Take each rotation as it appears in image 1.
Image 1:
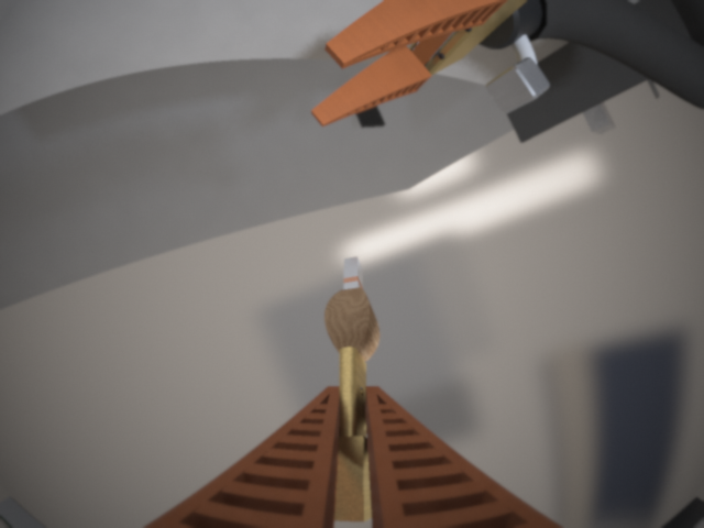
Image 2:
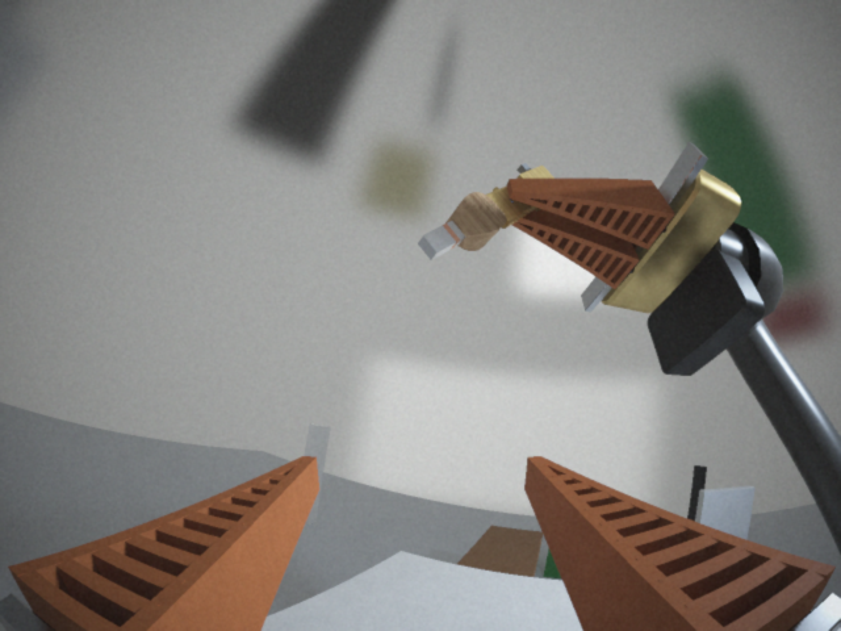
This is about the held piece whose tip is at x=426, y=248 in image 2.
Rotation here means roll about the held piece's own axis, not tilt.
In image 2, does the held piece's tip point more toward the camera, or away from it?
toward
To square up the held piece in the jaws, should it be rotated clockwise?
yes
